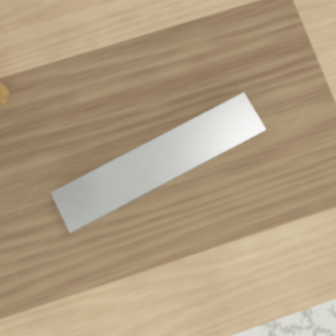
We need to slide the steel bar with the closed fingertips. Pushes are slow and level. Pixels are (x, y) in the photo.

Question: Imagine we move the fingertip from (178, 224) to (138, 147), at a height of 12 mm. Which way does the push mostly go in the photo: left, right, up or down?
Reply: up

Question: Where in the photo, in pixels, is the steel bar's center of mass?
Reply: (159, 162)

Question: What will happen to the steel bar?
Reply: It slides, and turns clockwise by about 30° (seen from above).
